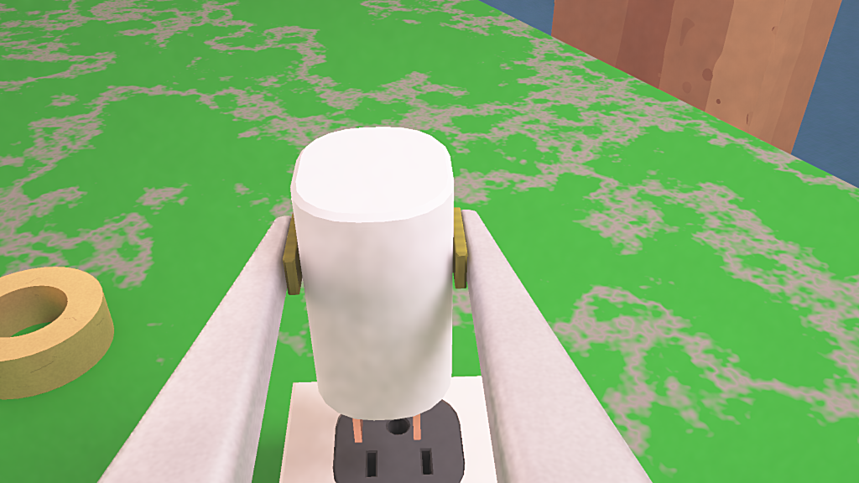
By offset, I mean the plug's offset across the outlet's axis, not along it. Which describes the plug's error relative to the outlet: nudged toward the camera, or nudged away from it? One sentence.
It's nudged toward the camera.
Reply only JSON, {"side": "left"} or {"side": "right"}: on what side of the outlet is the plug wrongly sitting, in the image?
{"side": "left"}
